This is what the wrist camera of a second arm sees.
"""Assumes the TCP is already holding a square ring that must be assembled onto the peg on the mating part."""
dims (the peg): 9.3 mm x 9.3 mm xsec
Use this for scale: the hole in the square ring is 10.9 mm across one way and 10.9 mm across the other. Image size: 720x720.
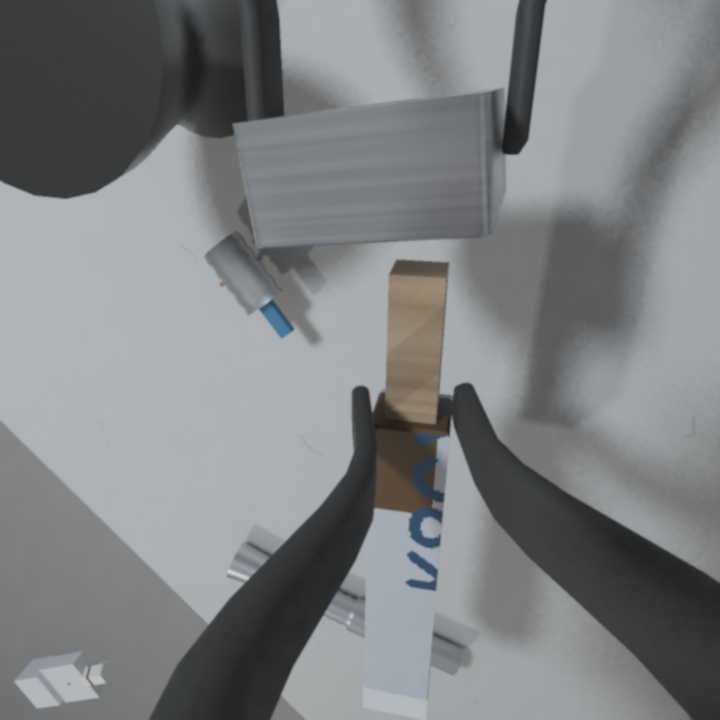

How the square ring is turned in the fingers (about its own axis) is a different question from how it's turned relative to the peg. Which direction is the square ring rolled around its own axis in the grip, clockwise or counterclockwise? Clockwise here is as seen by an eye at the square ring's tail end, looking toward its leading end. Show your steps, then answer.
Across its leading end, its midline runs from (295,223) to (500,210)
Square in the fingers, that would run from (293,225) to (500,208)
So it's rolled about 5° clockwise
So: Clockwise
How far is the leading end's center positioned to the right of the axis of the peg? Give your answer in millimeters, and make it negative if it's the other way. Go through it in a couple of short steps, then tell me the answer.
Leading end at (392,217), peg at (420,268)
Gap along the axis ≈ 8.8 mm
Pushed straight on, it lands at (390,270)
Its miss has a component of 29.0 px left
Scale that way ≈ 6.02 px/mm
Offset = 29.0 / 6.02 = 4.8 mm
So: -4.8
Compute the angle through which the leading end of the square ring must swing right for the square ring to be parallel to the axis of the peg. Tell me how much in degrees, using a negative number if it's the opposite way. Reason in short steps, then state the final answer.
Leading end at (392,217)
10 mm back along its center line: (386,150)
If it were straight, that would be at (394,150)
The difference has a component of 7.9 px left
At about 6.61 px/mm, that's 7.9 / 6.61 = 1.2 mm
Its tail end leans asin(1.2 / 10) = 7° that way, so its leading end points right
So: -7
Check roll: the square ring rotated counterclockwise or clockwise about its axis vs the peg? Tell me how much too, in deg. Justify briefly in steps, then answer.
Across its leading end, its midline runs from (295,223) to (500,210)
Matched to the peg, that would run from (293,225) to (500,208)
So it's rolled about 5° clockwise
So: Clockwise, 5 degrees
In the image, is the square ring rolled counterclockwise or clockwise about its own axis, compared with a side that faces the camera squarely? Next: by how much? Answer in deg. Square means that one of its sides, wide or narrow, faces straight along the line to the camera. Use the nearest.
Clockwise, 14 degrees
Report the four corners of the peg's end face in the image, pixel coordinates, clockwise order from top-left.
(396,259), (449,262), (446,278), (388,274)
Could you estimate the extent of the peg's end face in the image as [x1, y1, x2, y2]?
[388, 259, 449, 278]
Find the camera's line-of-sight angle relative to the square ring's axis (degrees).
79 degrees
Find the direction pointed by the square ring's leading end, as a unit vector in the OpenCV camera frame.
[0.12, 0.90, 0.41]
